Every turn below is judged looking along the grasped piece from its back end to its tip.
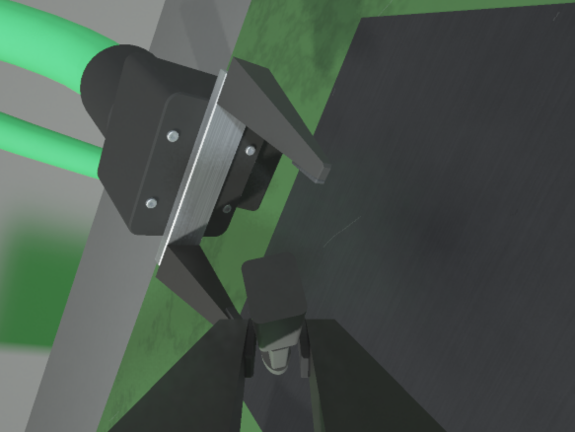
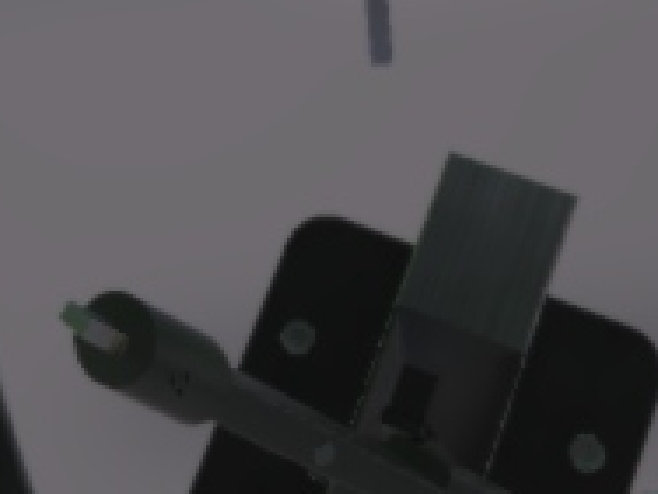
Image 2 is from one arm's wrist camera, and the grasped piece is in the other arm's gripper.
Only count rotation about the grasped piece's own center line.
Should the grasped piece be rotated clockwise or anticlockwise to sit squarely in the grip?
clockwise
